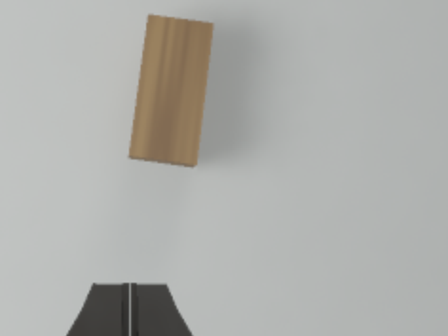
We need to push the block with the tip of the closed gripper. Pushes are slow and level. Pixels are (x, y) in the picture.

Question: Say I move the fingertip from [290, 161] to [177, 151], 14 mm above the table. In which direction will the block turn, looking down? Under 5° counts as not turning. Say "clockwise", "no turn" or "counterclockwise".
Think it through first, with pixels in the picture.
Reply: In the picture, it goes mostly left.
The center of mass is at [170, 91].
The push's line passes below the center of mass.
Pushing left, below the center of mass, turns it clockwise.
Answer: clockwise
